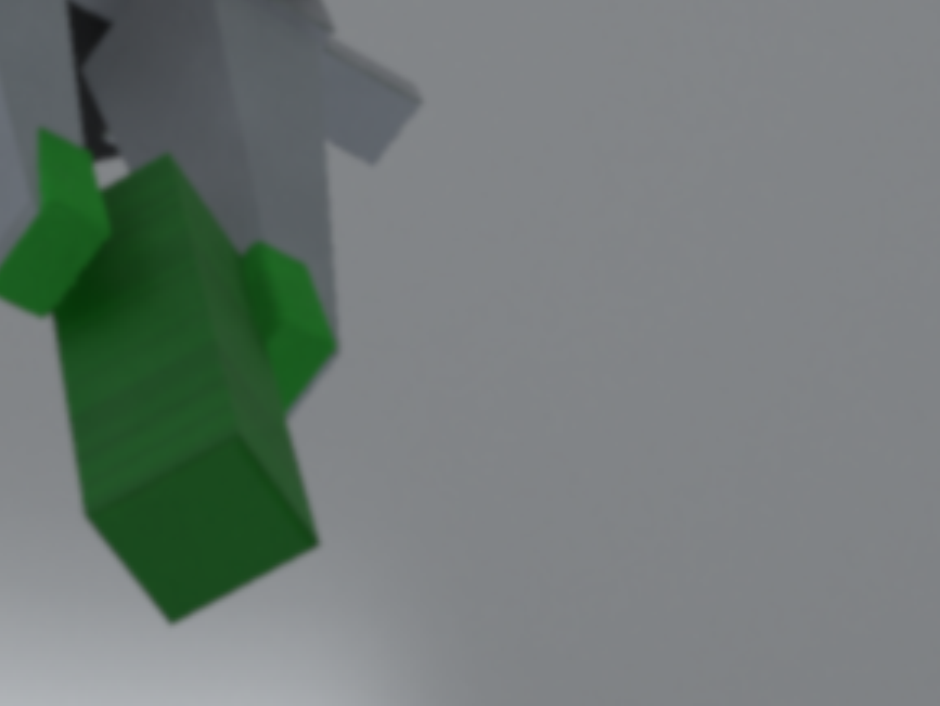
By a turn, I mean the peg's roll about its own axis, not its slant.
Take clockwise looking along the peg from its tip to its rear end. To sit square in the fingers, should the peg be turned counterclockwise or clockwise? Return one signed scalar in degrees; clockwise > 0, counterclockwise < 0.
-26
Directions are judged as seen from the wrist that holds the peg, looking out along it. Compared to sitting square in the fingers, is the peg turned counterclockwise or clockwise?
counterclockwise
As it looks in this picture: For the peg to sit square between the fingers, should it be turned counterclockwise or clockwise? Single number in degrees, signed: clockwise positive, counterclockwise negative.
-26
